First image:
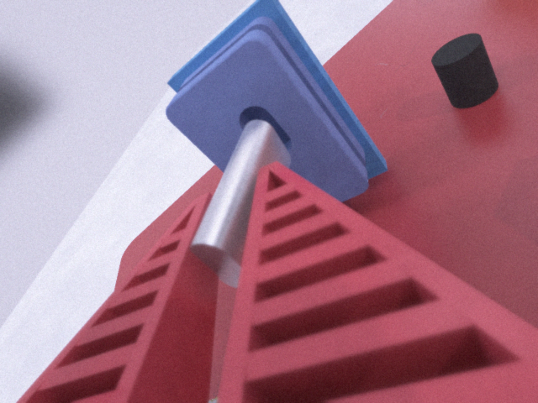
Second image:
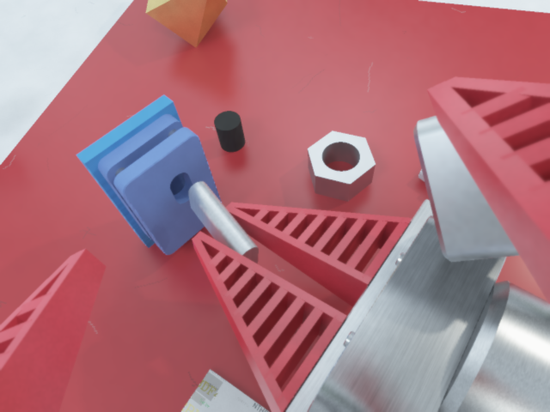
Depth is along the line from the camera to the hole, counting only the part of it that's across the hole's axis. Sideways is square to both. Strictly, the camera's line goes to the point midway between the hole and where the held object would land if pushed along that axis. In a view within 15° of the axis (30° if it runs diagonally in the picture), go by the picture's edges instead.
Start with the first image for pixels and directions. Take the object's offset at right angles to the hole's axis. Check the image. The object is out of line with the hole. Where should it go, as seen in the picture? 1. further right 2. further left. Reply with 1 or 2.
2
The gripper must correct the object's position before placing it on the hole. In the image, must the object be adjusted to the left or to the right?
To the left
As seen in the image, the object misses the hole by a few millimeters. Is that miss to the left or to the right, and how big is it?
To the right, 1.5 mm
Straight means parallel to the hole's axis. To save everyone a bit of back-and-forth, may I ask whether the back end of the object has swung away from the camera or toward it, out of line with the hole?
Away
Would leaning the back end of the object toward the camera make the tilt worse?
No
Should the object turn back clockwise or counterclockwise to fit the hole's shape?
counterclockwise
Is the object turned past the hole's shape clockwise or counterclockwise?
clockwise
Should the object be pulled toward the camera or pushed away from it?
pushed
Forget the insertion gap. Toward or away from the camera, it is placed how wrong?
Too much toward the camera
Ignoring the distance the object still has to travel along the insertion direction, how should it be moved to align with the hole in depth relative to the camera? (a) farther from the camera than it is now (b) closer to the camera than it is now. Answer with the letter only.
a
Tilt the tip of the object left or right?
Left
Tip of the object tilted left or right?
Right
